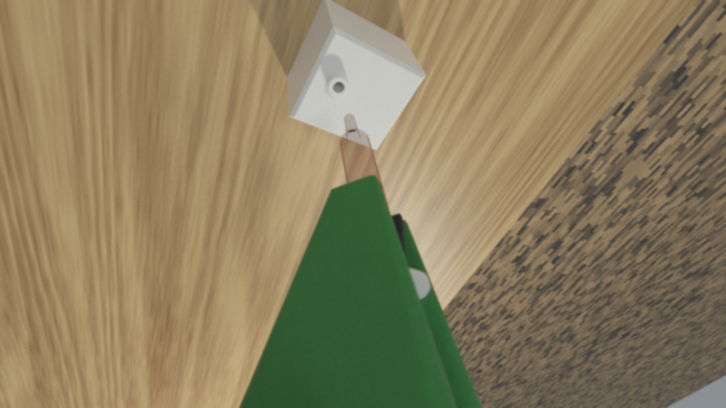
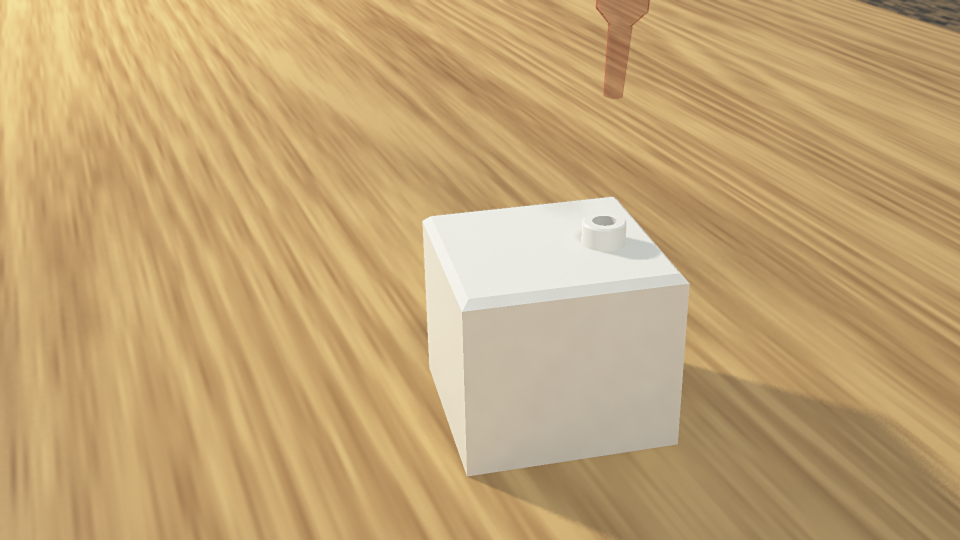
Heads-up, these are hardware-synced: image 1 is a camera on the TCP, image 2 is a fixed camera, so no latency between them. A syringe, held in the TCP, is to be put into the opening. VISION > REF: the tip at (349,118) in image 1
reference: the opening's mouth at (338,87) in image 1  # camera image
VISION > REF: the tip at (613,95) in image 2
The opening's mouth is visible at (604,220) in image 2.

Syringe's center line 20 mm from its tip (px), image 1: (355,145)
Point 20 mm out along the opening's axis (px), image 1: (344,110)
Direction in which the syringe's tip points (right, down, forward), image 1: [-0.15, -0.63, 0.76]
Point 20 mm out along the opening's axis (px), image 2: (607,132)
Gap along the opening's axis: 28.5 mm
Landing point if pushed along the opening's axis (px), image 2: (608,223)
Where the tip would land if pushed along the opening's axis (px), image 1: (339,83)
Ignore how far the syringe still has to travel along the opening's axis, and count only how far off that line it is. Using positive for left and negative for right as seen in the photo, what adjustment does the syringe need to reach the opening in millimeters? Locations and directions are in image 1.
+0.9 mm
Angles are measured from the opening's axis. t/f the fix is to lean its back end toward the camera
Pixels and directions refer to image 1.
false
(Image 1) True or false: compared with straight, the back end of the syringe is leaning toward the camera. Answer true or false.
true
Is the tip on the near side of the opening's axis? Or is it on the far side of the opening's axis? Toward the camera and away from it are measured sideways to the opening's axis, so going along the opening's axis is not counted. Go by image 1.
Near side
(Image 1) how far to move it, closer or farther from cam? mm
farther, 1.5 mm
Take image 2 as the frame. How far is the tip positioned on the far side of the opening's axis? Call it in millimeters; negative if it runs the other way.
-1.5
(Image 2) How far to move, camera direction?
1.5 mm away from the camera.
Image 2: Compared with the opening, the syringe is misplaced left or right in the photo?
Right
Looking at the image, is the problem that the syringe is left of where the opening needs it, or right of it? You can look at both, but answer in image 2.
It's right of it.
